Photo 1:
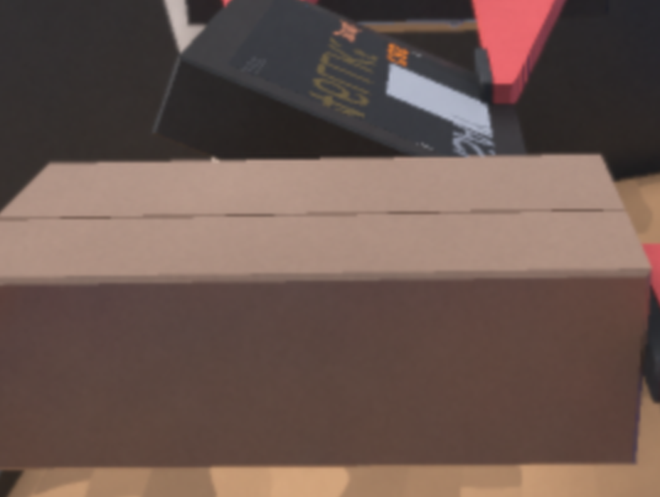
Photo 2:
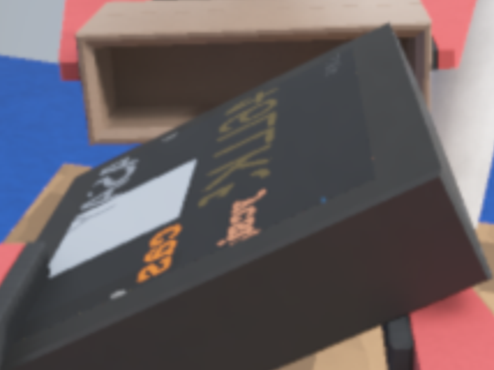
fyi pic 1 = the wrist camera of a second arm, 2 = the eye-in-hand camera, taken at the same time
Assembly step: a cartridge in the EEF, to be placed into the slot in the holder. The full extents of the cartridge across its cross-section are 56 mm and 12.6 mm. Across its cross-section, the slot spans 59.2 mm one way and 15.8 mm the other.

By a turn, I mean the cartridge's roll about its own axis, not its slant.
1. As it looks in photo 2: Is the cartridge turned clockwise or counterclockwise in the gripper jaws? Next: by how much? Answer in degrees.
25° counterclockwise
